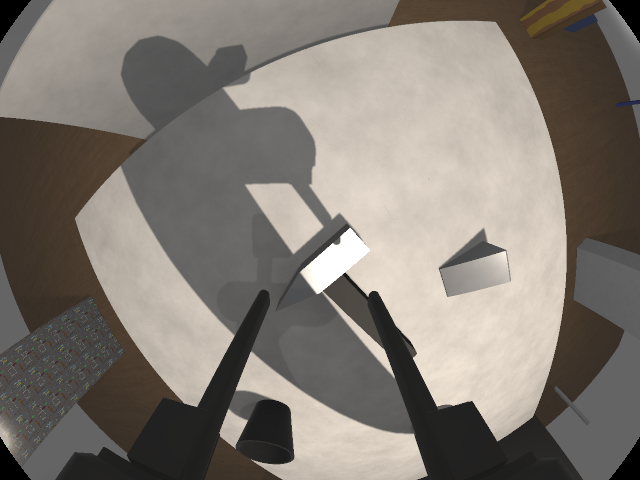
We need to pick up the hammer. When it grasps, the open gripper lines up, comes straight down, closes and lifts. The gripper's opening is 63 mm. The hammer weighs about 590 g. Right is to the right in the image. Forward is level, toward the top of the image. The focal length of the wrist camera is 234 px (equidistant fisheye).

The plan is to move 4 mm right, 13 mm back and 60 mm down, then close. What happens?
The fingers miss it, and close on air.
